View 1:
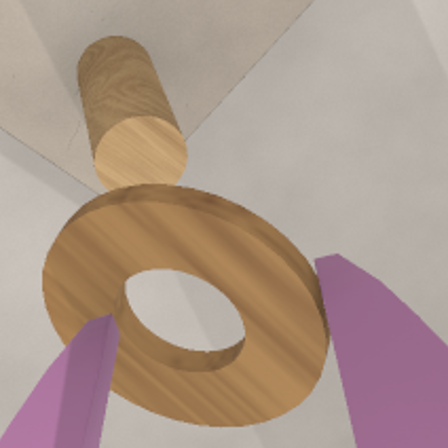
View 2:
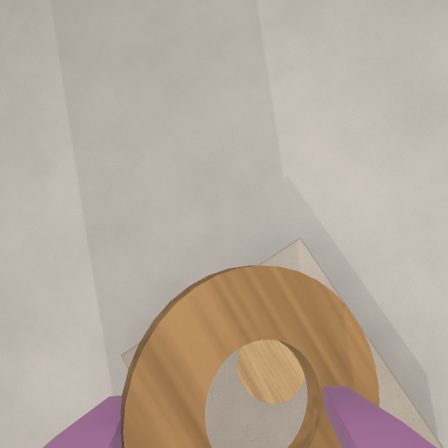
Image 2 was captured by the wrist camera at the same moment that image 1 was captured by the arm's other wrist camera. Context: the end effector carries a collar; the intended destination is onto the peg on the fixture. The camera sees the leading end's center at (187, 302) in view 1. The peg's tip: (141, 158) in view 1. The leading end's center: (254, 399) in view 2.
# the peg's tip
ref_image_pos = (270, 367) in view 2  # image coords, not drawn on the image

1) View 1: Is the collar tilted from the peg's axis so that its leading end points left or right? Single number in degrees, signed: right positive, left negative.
29
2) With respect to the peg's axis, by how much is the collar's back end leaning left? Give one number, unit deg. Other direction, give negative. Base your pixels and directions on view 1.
29
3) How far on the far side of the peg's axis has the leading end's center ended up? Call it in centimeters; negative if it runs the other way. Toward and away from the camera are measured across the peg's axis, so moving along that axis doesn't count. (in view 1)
0.6
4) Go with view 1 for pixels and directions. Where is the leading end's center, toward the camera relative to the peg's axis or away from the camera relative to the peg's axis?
Away
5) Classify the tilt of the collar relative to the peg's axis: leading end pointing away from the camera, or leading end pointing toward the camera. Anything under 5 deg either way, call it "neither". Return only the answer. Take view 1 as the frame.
neither
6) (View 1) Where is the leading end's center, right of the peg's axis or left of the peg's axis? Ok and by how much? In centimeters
Right, 0.1 cm
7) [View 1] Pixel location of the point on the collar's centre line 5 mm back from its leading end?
(180, 318)
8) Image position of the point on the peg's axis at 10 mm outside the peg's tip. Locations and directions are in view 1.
(146, 176)
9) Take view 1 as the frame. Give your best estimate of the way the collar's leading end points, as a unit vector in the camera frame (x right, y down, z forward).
[0.28, -0.50, 0.82]
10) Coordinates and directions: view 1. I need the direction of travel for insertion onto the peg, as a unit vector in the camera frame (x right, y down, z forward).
[-0.21, -0.38, 0.90]
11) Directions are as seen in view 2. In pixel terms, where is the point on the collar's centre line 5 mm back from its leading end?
(264, 405)
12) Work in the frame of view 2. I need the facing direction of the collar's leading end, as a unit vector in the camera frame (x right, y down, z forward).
[-0.35, 0.18, 0.92]
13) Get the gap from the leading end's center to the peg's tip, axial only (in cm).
5.6 cm
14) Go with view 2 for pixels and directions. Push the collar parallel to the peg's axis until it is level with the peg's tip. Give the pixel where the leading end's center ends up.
(269, 349)
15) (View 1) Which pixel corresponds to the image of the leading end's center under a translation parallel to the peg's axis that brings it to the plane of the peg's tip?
(149, 177)
